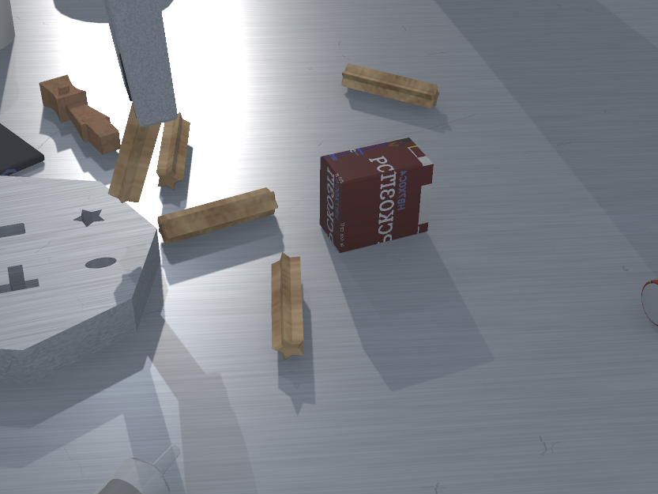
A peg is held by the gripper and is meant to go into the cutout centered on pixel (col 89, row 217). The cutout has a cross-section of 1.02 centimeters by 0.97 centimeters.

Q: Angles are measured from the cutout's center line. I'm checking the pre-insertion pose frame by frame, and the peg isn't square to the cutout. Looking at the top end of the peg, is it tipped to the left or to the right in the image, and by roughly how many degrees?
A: To the right, about 20°
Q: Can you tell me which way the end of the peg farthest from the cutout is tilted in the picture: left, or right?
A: Right
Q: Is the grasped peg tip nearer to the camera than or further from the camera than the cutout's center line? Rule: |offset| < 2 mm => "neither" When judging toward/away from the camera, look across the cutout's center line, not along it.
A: nearer
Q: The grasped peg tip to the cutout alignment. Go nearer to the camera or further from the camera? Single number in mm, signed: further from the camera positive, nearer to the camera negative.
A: 8
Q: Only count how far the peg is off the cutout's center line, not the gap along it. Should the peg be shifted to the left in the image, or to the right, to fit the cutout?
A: It should be shifted to the left.
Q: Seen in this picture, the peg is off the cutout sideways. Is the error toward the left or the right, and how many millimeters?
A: Toward the right, 11 mm
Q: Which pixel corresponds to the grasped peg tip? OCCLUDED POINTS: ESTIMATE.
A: (123, 197)
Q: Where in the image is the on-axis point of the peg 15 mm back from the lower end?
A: (135, 155)
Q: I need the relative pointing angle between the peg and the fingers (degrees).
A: 25
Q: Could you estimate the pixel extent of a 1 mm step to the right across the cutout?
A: 3.3
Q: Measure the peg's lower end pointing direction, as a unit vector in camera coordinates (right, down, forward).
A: [-0.34, 0.79, 0.51]
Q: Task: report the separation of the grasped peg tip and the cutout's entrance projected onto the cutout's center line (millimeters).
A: 11
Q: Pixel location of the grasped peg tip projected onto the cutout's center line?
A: (84, 187)
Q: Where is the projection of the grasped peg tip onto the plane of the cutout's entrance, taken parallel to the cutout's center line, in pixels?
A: (127, 227)
